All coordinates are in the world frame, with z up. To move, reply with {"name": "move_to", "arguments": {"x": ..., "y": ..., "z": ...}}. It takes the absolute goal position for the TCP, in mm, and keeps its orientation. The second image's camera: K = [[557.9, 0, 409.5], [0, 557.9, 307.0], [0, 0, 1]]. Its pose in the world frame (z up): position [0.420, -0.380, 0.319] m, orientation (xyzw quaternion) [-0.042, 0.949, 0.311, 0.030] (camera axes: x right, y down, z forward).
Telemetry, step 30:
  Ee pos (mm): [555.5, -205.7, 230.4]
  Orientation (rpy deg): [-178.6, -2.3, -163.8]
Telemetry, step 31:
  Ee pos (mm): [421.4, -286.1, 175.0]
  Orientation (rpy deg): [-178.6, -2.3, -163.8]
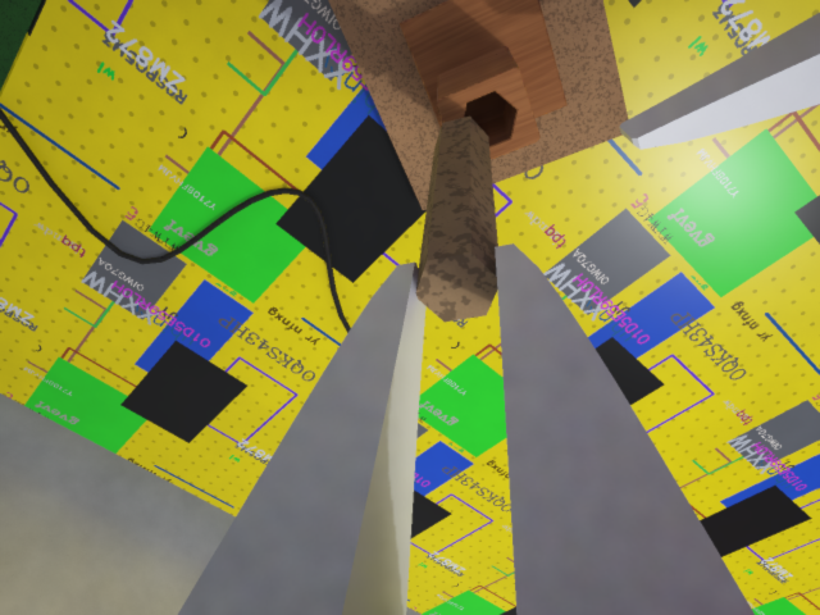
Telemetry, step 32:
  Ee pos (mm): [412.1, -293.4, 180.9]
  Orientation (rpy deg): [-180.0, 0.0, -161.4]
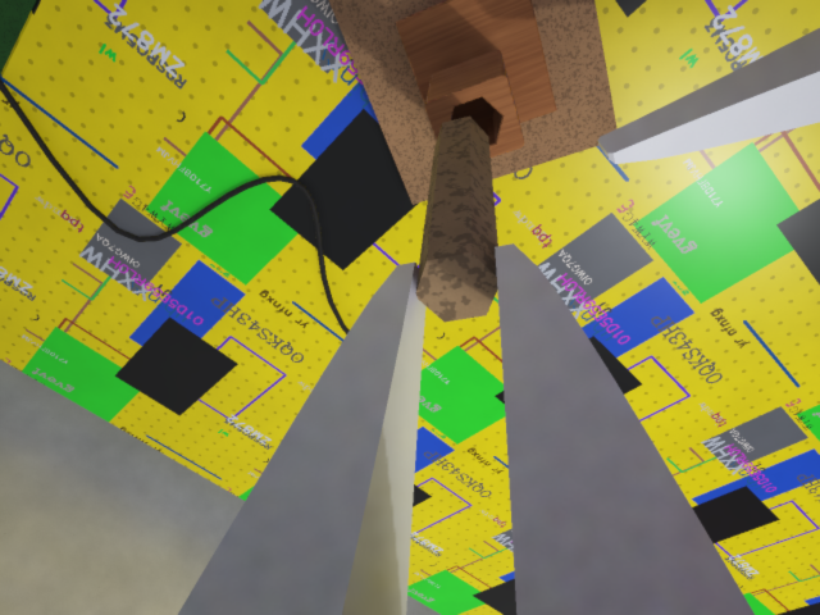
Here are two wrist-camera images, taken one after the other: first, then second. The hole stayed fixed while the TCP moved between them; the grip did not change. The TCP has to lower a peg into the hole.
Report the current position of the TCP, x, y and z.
[412.1, -293.4, 180.9]
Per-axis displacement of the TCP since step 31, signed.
[-9.3, -7.3, 5.9]
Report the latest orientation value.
[-180.0, 0.0, -161.4]
